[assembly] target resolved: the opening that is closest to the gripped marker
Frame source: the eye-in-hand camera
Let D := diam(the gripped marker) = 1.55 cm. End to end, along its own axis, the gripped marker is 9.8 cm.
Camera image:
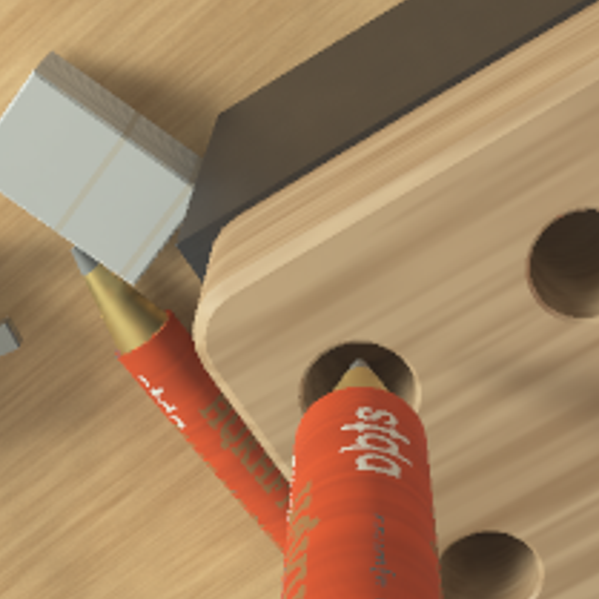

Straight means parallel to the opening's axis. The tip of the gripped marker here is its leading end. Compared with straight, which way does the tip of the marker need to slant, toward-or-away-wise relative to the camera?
Toward the camera
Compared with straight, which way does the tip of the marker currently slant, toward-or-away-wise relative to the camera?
Away from the camera
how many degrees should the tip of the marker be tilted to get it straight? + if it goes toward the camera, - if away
+2°
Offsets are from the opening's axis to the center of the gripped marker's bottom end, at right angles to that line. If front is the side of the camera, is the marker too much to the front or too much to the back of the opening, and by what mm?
Too much to the front, 8.4 mm.
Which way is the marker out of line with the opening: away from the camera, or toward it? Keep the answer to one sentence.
It is out of line toward the camera.
